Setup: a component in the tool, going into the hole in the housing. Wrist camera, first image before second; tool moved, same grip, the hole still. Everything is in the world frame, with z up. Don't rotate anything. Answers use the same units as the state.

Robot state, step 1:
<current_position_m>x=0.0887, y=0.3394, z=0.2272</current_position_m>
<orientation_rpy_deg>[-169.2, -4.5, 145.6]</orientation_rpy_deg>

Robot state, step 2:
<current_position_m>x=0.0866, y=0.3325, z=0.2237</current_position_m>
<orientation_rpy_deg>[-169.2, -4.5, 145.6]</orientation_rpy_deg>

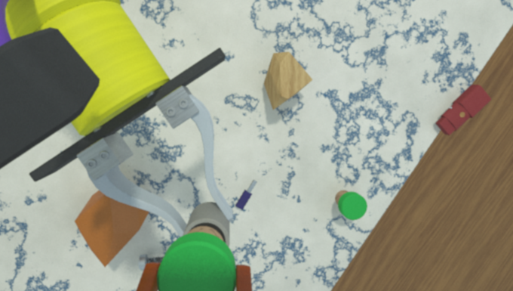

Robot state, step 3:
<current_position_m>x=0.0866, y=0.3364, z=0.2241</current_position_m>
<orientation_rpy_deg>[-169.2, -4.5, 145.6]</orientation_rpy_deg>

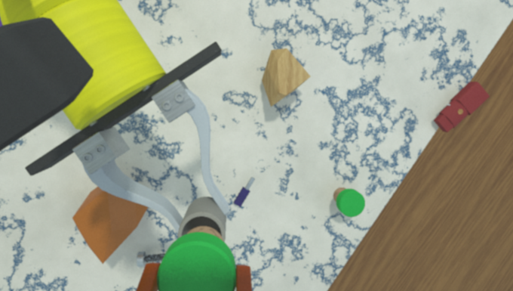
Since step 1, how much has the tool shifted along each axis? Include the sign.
x=-0.0021, y=-0.0030, z=-0.0031
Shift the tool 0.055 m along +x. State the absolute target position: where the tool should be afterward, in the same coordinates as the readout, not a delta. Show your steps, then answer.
Now at x=0.0866, y=0.3364, z=0.2241
Move by x=0.0550, y=0.0000, z=0.0000
x: 0.0866 + 0.0550 = 0.1416
y: 0.3364 + 0.0000 = 0.3364
z: 0.2241 + 0.0000 = 0.2241
Answer: x=0.1416, y=0.3364, z=0.2241
